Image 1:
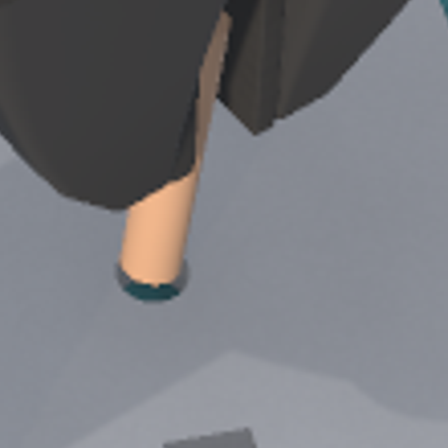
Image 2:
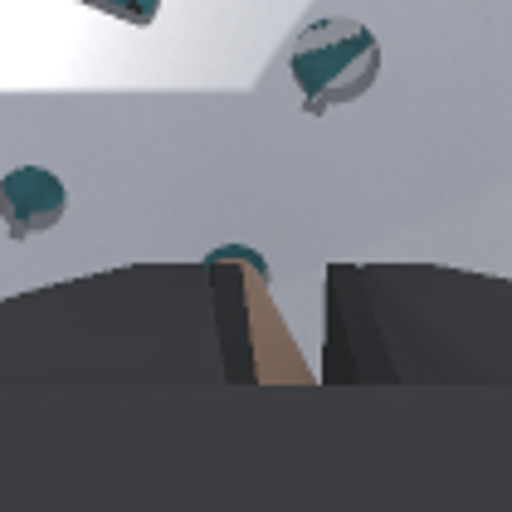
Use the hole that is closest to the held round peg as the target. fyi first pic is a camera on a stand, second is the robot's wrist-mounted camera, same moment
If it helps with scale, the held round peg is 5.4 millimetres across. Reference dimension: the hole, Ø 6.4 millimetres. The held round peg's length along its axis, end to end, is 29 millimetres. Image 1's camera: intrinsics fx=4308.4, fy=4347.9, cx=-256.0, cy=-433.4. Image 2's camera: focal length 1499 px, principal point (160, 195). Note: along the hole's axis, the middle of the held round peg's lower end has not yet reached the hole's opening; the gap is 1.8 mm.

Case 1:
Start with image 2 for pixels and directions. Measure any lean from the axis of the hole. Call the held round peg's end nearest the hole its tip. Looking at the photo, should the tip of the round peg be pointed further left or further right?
It should be pointed further right.

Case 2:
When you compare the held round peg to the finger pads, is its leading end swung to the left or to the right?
left

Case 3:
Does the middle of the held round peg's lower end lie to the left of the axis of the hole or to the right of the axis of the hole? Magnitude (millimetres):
left, 0.3 mm
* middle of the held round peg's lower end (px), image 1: (151, 261)
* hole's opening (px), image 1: (152, 272)
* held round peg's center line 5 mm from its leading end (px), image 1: (158, 220)
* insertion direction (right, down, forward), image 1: [0.03, 0.74, 0.68]
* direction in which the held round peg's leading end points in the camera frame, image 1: [-0.08, 0.79, 0.61]
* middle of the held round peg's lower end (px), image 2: (231, 287)
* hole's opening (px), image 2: (233, 278)
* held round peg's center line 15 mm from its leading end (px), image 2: (265, 360)
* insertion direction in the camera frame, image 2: [0.00, -0.33, 0.95]
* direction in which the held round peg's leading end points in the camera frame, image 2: [-0.13, -0.32, 0.94]
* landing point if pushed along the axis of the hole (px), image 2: (230, 279)
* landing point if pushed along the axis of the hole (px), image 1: (150, 274)
